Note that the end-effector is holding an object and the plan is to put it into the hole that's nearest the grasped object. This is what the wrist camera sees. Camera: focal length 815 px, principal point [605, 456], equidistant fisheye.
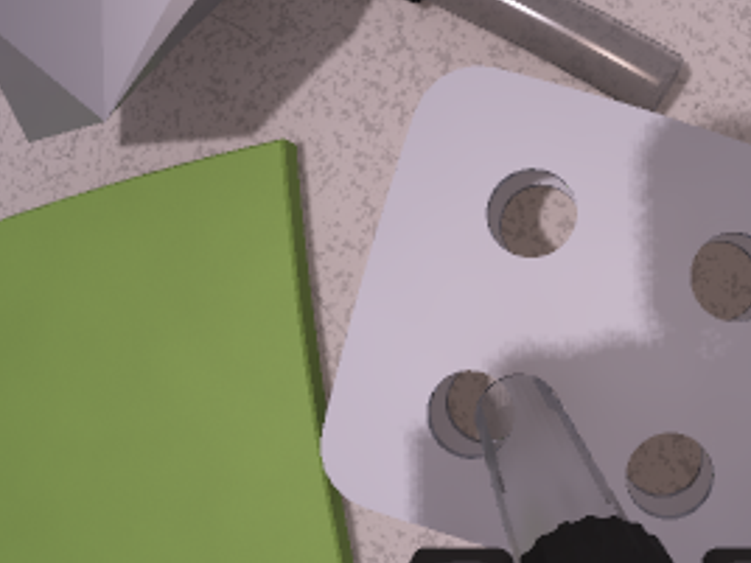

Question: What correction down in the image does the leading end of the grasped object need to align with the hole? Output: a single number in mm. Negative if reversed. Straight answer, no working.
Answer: 0.5

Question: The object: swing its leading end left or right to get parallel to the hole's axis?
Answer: right

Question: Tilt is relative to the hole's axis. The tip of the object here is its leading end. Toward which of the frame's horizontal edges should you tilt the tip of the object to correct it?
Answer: Toward the bottom edge

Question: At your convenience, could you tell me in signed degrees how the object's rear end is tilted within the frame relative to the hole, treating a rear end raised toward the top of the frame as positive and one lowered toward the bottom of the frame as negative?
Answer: -13°

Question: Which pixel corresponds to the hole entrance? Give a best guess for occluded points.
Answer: [470, 414]

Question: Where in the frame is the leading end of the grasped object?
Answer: [517, 412]

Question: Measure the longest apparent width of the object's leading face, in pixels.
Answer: 77 px

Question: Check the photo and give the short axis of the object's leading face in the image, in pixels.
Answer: 71 px

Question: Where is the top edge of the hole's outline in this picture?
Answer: [469, 370]

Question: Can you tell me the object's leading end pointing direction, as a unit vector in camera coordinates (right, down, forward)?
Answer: [-0.24, -0.39, 0.89]

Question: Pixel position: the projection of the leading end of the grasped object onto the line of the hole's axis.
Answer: [468, 416]

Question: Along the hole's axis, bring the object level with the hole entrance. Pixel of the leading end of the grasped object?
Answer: [518, 411]

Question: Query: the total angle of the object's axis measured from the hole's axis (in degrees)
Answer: 19°
